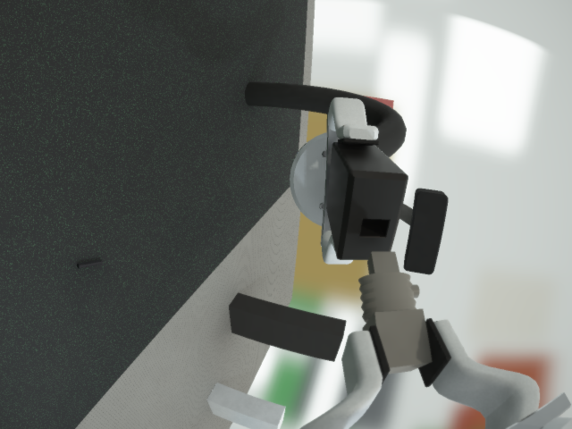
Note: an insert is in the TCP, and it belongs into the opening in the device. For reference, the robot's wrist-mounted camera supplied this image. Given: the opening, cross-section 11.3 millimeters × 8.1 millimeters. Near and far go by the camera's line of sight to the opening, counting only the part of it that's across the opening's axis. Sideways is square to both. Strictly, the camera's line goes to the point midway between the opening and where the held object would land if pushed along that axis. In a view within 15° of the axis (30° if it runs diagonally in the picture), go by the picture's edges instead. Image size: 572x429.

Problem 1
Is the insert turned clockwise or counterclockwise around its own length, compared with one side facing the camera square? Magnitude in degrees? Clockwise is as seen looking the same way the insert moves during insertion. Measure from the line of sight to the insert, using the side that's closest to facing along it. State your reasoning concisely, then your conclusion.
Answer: Across its tip, its midline runs from (369, 256) to (391, 256)
Square to the camera, that would run from (369, 258) to (392, 253)
So it's rolled about 22° clockwise
So: 22 degrees clockwise
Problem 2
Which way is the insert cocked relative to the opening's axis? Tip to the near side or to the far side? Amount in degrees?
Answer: 17 degrees to the near side
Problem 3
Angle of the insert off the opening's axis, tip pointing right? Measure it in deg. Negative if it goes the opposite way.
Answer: 10
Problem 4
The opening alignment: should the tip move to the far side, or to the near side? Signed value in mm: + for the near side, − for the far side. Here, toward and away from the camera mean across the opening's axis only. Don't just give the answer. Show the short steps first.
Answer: Tip at (380, 256), opening at (374, 228)
Gap along the axis ≈ 7.2 mm
Pushed straight in, it lands at (376, 245)
Its miss has a component of 16.5 px to the far side
Scale that way ≈ 1.92 px/mm
Offset = 16.5 / 1.92 = 8.6 mm
So: 8.6
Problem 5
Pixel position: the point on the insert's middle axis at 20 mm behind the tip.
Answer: (389, 302)
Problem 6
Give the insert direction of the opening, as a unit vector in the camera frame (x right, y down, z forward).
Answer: [0.05, -0.46, 0.89]
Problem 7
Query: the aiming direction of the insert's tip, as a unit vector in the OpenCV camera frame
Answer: [0.05, -0.73, 0.68]
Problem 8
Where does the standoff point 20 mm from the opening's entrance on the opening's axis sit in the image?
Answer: (388, 259)
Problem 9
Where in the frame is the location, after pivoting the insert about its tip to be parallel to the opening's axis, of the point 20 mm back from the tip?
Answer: (395, 291)
